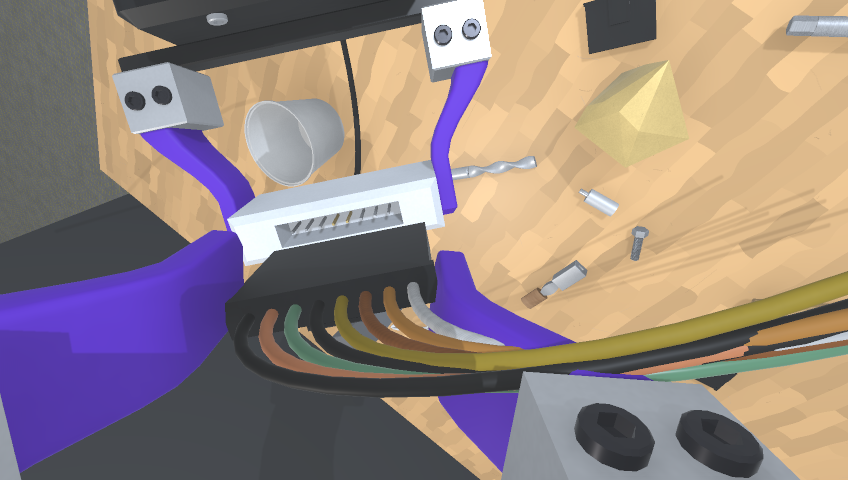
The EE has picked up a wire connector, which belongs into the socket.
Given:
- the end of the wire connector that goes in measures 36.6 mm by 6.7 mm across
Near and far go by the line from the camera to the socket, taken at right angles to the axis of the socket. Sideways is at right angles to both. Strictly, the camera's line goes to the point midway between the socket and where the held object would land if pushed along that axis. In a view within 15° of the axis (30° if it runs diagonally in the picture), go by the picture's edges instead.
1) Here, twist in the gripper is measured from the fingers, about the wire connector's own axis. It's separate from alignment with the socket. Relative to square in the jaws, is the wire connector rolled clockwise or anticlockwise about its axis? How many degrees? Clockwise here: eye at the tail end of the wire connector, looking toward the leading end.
17° anticlockwise
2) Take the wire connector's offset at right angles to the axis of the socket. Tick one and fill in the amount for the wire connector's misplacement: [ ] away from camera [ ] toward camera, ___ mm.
Toward camera, 4.5 mm
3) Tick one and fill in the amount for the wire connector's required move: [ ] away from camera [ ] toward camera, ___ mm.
Away from camera, 4.5 mm
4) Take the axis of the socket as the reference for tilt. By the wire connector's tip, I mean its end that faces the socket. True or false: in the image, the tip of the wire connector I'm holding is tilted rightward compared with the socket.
True
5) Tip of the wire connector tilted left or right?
Right
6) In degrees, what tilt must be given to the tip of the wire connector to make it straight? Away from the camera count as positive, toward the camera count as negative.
-3°
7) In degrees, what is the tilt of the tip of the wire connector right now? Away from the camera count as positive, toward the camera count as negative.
+3°
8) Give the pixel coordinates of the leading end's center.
[352, 249]
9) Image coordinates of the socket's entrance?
[339, 224]
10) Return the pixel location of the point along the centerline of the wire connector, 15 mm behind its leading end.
[342, 273]
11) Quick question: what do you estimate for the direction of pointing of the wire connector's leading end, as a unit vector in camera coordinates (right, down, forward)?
[-0.03, -0.31, 0.95]
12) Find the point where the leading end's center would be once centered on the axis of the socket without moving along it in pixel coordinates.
[324, 256]
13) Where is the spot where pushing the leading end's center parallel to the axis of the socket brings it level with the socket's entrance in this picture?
[362, 218]
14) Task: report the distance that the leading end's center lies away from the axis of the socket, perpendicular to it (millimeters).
7.1
